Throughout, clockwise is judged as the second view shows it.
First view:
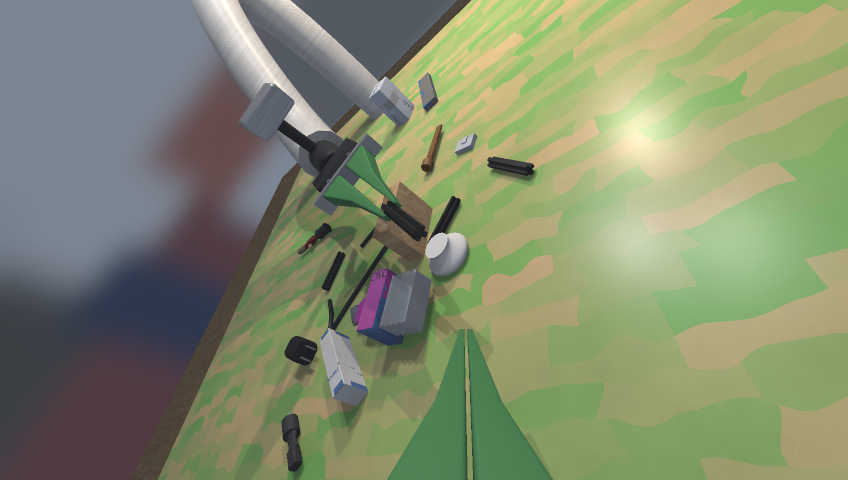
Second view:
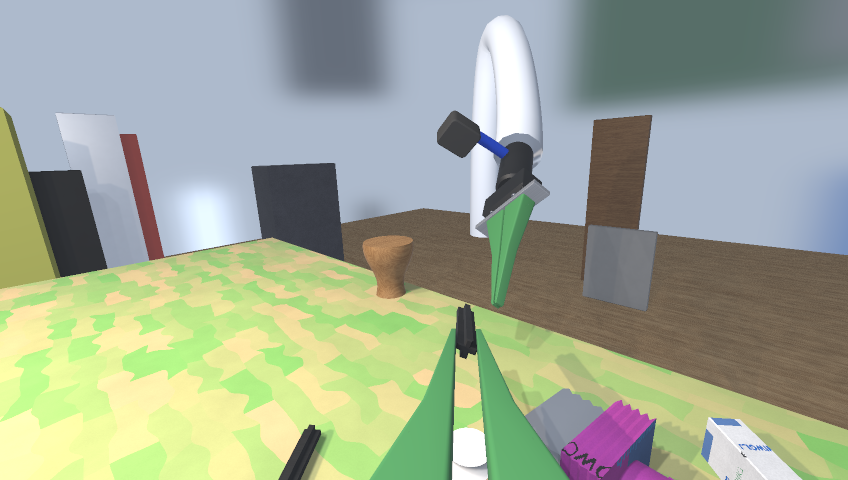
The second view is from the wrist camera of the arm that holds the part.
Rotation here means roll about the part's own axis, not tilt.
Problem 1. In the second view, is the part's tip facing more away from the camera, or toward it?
Away
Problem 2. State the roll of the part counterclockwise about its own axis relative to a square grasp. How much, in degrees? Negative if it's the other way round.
-20
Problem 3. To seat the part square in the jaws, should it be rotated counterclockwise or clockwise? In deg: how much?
20° counterclockwise
